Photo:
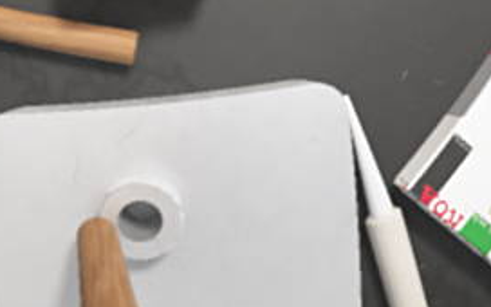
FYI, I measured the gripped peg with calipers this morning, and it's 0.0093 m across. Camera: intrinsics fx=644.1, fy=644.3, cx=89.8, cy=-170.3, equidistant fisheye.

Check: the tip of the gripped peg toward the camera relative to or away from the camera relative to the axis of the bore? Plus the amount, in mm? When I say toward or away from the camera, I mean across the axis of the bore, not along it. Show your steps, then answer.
Tip at [96, 234], bore at [140, 221]
Gap along the axis ≈ 0.8 mm
Pushed straight in, it lands at [97, 233]
Its miss has a component of 23.1 px away from the camera
Scale that way ≈ 3.93 px/mm
Offset = 23.1 / 3.93 = 5.9 mm
Final answer: away, 5.9 mm

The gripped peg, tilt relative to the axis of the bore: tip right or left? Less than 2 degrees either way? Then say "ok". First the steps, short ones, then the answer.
Tip at [96, 234]
30 mm back along its center line: [103, 277]
If it were straight, that would be at [78, 275]
The difference has a component of 24.7 px right
At about 5.32 px/mm, that's 24.7 / 5.32 = 4.6 mm
Its tail end leans asin(4.6 / 30) = 9° that way, so its tip points left
Final answer: left

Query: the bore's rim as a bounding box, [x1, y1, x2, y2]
[117, 200, 163, 242]

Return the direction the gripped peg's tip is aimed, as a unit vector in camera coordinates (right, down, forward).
[-0.03, 0.32, 0.95]

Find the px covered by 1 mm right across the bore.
4.3

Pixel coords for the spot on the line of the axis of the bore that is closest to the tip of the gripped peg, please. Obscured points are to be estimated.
[139, 222]
